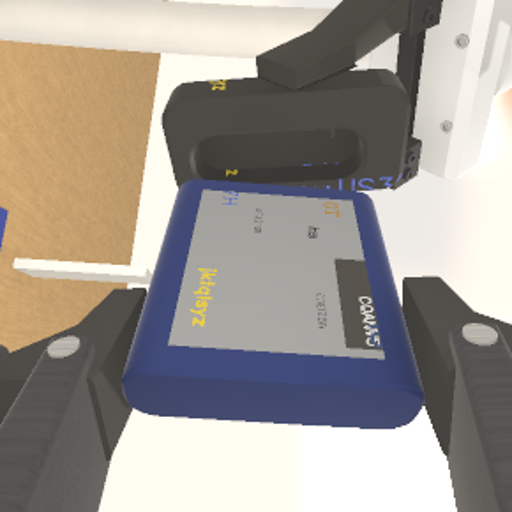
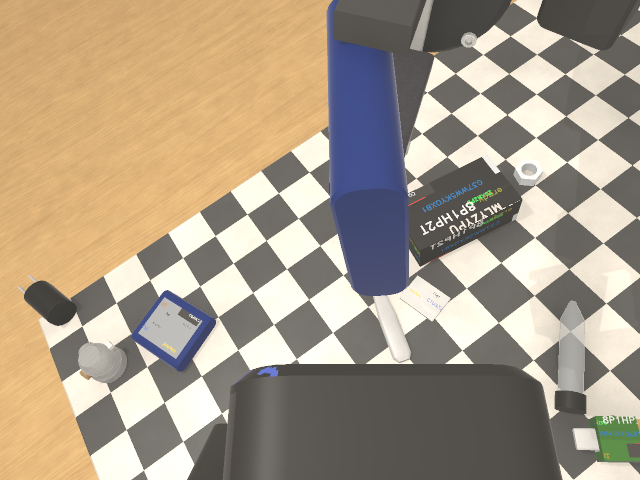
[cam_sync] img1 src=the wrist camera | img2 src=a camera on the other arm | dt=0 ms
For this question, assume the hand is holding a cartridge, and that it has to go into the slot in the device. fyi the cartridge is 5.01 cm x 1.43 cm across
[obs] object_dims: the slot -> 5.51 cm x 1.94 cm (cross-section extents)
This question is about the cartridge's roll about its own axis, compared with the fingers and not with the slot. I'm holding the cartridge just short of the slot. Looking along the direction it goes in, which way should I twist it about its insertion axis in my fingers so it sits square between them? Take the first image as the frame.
Counterclockwise

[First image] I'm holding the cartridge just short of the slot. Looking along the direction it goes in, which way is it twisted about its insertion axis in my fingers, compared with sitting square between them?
Clockwise

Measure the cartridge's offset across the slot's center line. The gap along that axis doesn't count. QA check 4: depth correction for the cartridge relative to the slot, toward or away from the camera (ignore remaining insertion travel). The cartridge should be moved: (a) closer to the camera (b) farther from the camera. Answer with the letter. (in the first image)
b

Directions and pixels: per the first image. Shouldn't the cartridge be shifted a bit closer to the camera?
No

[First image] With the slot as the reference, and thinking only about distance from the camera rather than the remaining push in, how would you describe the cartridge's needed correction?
Further from the camera

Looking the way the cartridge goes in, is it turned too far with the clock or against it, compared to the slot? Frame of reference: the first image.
With it

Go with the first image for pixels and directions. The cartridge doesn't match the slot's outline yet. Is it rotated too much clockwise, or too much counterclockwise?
It's rotated too much clockwise.

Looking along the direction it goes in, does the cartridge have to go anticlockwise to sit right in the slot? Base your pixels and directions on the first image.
Yes
